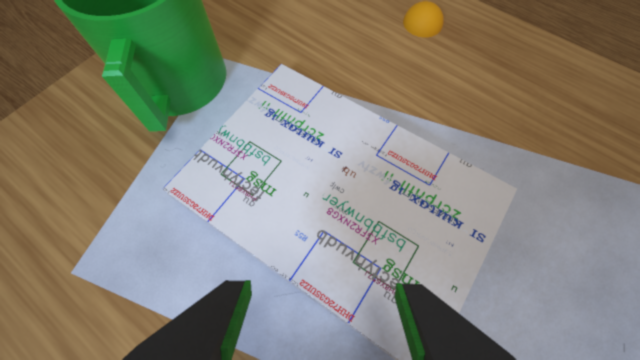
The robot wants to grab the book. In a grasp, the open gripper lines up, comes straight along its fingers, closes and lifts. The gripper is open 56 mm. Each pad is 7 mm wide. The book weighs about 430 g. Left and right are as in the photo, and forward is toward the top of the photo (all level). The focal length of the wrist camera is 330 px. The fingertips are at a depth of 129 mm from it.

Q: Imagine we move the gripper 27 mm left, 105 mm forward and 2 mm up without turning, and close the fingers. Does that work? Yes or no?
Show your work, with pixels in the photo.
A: Open fingertips: (215, 74) and (323, 76)
Their height above the table: 88 mm
Way in: clear.
Between the pads: nothing. They close 91 mm to the side of it.
Answer: No

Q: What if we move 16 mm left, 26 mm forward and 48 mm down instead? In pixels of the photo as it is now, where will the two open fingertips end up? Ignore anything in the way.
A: (244, 248) and (345, 250)

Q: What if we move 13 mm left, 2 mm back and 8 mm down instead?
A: (223, 294) and (359, 297)

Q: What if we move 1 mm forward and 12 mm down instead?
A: (257, 287) and (388, 290)

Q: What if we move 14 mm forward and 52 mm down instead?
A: (272, 271) and (373, 273)

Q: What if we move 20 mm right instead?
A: (303, 287) and (447, 289)

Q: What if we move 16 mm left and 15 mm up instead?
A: (197, 281) and (357, 284)
